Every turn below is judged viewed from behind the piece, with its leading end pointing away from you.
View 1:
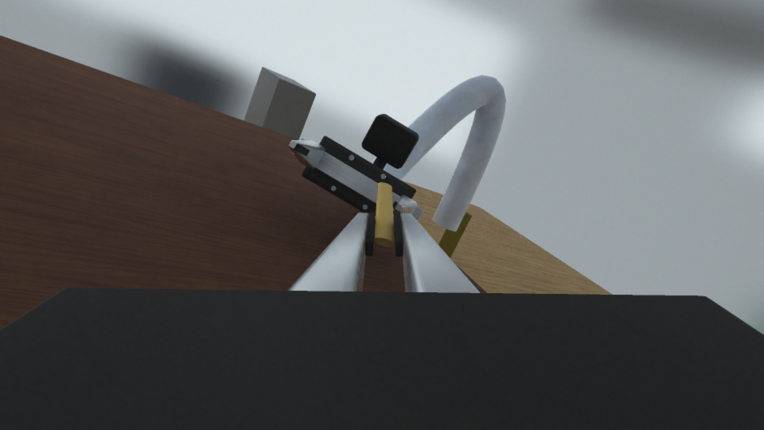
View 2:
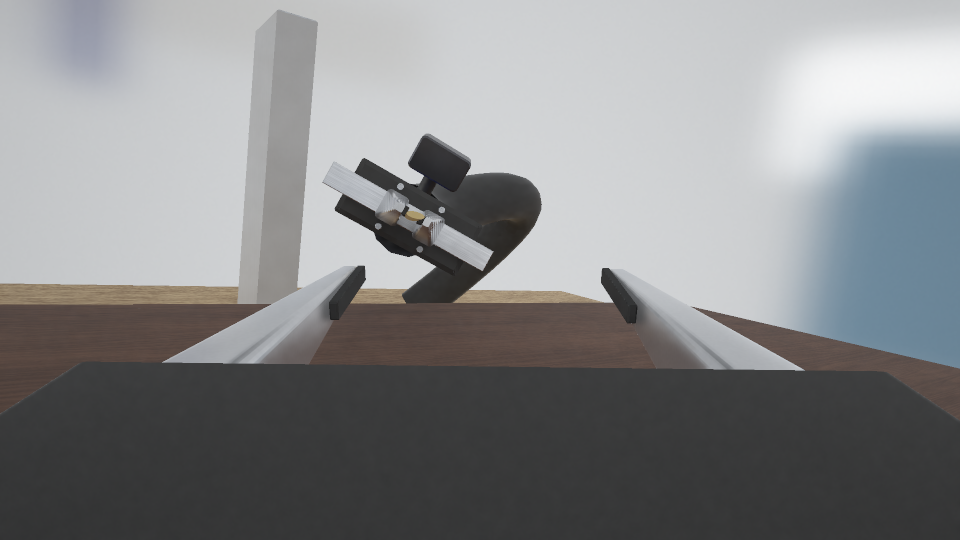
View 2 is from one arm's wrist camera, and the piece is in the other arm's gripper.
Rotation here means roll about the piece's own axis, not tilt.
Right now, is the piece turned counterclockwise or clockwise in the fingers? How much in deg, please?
clockwise, 15 deg
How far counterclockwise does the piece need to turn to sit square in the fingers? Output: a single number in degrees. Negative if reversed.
+15
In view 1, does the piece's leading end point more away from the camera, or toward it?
away
